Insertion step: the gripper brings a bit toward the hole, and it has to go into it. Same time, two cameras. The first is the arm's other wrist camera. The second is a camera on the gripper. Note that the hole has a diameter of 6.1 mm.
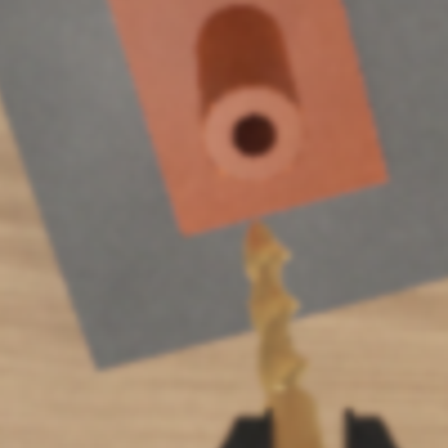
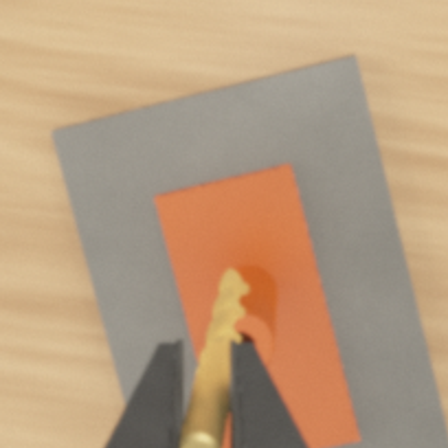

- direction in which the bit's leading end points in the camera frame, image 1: [-0.09, -0.30, 0.95]
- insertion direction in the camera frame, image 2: [0.09, -0.11, 0.99]

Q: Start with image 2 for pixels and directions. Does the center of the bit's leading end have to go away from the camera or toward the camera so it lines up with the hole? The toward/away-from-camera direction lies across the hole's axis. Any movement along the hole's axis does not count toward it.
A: away
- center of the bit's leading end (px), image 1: [263, 238]
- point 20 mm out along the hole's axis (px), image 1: [263, 197]
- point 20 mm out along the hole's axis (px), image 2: [234, 384]
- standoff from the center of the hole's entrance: 1 mm
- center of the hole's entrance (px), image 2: [241, 346]
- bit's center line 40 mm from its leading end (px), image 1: [287, 395]
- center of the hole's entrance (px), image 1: [254, 135]

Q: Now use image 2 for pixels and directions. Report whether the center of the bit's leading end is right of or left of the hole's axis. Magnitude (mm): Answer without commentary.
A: left, 3 mm

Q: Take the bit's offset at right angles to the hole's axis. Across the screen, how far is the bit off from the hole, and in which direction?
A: 3 mm to the left
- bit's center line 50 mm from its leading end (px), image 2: [215, 375]
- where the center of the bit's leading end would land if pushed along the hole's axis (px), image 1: [263, 234]
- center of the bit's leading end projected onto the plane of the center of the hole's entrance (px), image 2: [236, 279]
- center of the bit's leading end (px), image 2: [235, 281]
